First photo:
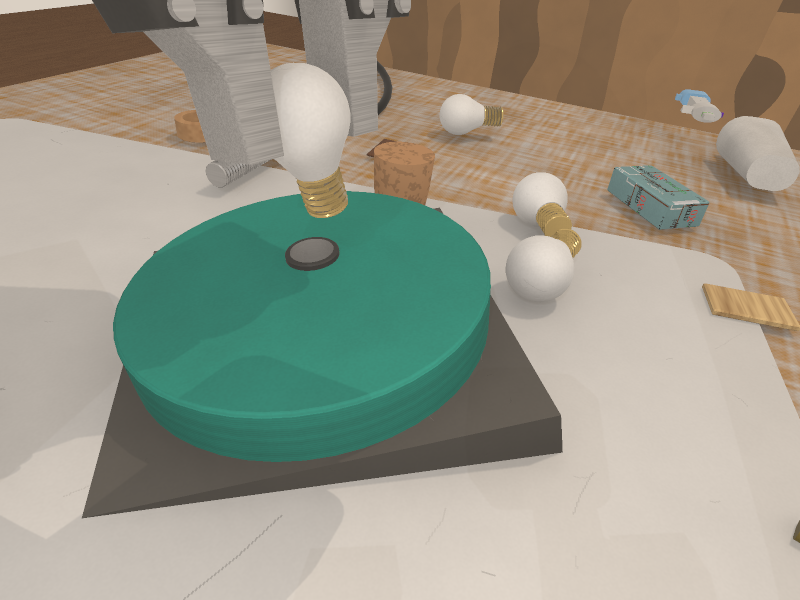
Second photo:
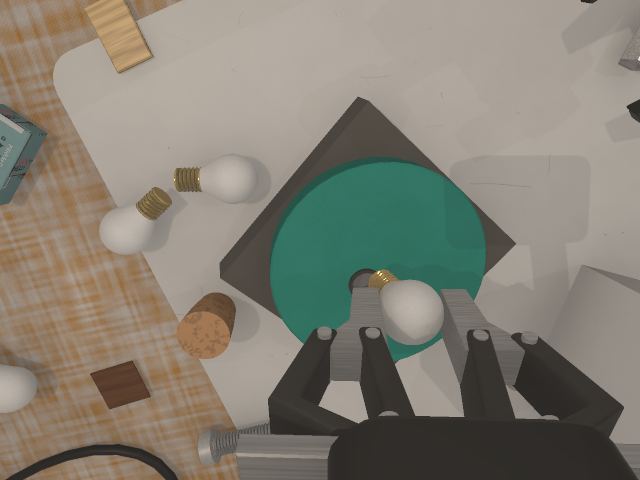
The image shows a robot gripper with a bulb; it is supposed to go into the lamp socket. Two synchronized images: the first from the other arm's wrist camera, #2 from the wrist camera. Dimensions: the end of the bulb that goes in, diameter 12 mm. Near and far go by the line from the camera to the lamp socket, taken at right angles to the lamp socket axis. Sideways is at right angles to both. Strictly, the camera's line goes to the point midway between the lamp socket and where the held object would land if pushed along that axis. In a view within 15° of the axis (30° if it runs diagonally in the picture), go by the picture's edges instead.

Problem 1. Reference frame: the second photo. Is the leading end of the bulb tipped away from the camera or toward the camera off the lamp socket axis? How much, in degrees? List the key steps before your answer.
Leading end at (380, 281)
30 mm back along its center line: (415, 316)
If it were straight, that would be at (402, 318)
The difference has a component of 5.6 px away from the camera
At about 2.3 px/mm, that's 5.6 / 2.3 = 2.4 mm
Its back end leans asin(2.4 / 30) = 5° that way, so its leading end points toward the camera
Answer: Toward, 5°
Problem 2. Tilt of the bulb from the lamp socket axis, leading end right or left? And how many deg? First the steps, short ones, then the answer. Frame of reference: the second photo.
Leading end at (380, 281)
30 mm back along its center line: (415, 316)
If it were straight, that would be at (402, 318)
The difference has a component of 12.7 px right
At about 2.77 px/mm, that's 12.7 / 2.77 = 4.6 mm
Its back end leans asin(4.6 / 30) = 9° that way, so its leading end points left
Answer: Left, 9°
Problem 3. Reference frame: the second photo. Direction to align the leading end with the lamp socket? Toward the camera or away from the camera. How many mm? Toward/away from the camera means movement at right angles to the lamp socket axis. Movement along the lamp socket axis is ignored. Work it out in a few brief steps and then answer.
The second photo: leading end at (380, 281), lamp socket at (366, 285)
The first photo: leading end at (327, 205), lamp socket at (311, 250)
Let g be the gap along the axis, d the offset away from the second photo's camera, and s the offset to the right in the second photo
s ≈ 6.6 mm
In the second photo it looks 1.1 mm out along the axis: 0.5 g + 0.87 d - 0.03 s = 1.1
In the first photo it looks 11.2 mm out along the axis: 0.85 g + 0.19 d - 0.49 s = 11.2
Solving: g = 19.1 mm, d = -9.5 mm
Answer: Away, 9.5 mm
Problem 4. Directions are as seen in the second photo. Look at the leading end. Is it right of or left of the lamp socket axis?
Right
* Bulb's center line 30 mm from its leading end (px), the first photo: (296, 102)
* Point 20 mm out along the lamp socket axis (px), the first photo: (301, 190)
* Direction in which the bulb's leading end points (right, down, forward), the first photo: [0.15, 0.70, 0.70]
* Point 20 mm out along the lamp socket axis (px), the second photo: (376, 306)
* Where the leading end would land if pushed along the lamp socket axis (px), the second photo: (369, 263)
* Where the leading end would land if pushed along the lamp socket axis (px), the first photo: (336, 263)
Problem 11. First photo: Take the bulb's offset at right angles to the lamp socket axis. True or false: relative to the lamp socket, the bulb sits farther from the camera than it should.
False
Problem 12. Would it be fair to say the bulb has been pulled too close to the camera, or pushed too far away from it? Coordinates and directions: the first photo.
pulled
